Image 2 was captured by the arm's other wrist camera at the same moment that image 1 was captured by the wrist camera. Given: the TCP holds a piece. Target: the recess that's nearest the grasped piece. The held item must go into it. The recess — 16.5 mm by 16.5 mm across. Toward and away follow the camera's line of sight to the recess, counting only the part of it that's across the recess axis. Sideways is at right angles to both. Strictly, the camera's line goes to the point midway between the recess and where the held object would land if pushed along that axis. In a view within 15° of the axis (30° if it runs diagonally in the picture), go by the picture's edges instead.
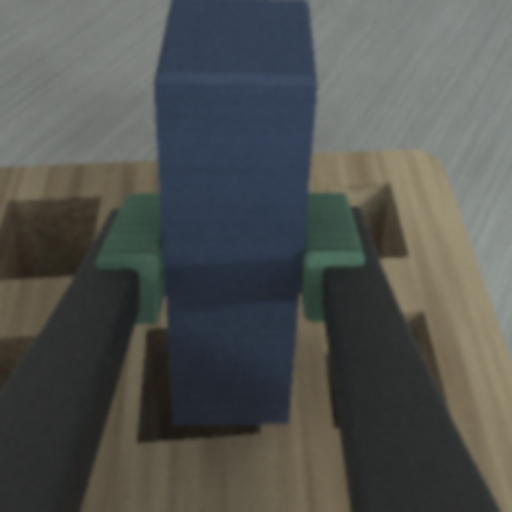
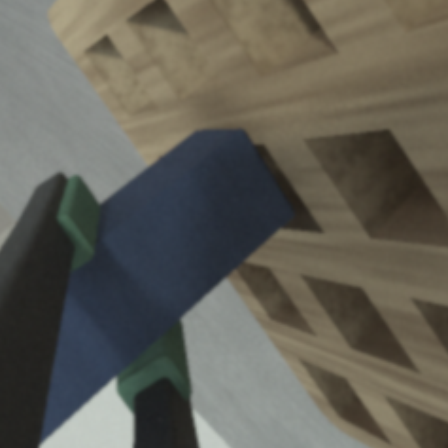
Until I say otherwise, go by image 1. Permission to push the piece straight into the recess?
No. Tilt the piece's tail end 2.3 degrees toward the viewer, pivoting on its tip. Twist it 3.2 degrees anticlockwise, as seen from its tail end. Shift the piece 5 mm to the left. Then guide it straight in.
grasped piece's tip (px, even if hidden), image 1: (233, 372)
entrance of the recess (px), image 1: (199, 378)
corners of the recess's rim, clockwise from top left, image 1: (146, 328), (255, 321), (260, 434), (136, 443)
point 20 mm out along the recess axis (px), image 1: (193, 292)
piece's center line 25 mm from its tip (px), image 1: (234, 254)
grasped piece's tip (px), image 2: (246, 167)
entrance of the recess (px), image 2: (265, 188)
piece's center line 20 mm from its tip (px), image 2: (149, 247)
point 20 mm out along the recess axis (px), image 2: (174, 274)
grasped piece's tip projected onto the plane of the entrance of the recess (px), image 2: (248, 164)
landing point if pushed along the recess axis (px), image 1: (233, 375)
